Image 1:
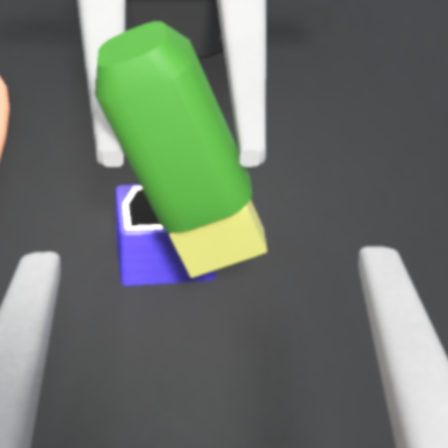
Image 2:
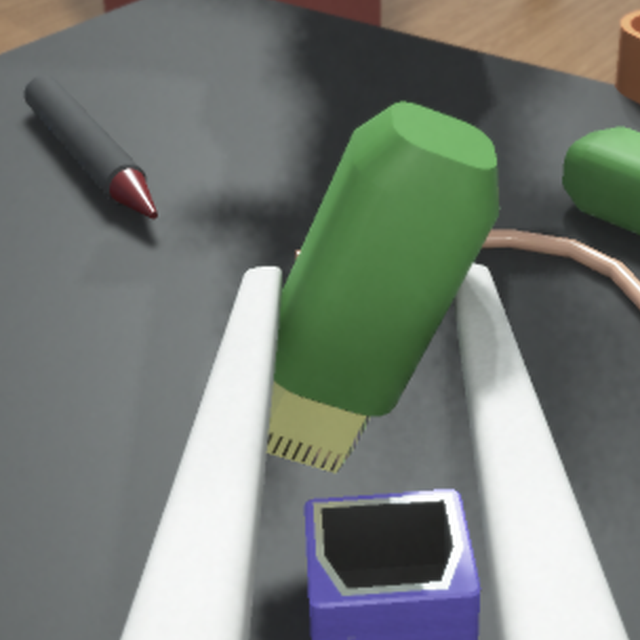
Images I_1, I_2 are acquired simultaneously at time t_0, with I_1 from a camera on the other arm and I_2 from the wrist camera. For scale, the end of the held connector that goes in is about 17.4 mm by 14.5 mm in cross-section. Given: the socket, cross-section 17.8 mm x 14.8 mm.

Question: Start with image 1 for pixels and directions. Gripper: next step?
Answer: Tilt the held connector's top 22.9 degrees right, pivoting on its bottom. Turn it 4.4 degrees counterclockwise, as seen from its top. Shift the held connector 14.3 mm left and 18.7 mm farther from the camera. Then guide it straight in.

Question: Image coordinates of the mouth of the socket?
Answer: (165, 206)

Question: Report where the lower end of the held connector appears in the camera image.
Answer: (227, 245)

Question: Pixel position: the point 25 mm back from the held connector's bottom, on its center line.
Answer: (185, 157)

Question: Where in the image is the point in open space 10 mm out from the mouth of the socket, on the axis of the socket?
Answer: (166, 171)

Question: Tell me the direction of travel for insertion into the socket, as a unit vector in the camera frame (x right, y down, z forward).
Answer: [-0.03, 0.84, 0.55]

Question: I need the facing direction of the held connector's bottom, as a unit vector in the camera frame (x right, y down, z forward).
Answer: [0.36, 0.78, 0.52]

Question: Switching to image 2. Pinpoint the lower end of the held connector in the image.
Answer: (298, 429)

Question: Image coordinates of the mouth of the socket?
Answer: (388, 543)

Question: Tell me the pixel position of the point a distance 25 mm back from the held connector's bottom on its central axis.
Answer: (360, 303)

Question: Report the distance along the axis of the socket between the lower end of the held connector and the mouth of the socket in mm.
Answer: 3.5 mm

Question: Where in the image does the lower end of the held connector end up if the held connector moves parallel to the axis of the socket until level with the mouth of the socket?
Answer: (299, 446)

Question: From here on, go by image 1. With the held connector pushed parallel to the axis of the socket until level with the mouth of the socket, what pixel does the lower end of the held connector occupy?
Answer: (226, 257)

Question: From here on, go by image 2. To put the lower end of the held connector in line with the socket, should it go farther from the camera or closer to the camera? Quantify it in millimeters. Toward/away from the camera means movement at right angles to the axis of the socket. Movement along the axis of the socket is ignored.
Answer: 20.0 mm closer

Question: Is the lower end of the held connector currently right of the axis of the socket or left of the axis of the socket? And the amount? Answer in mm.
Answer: 12.4 mm left

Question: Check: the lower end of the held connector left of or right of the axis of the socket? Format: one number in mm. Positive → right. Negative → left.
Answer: -12.4
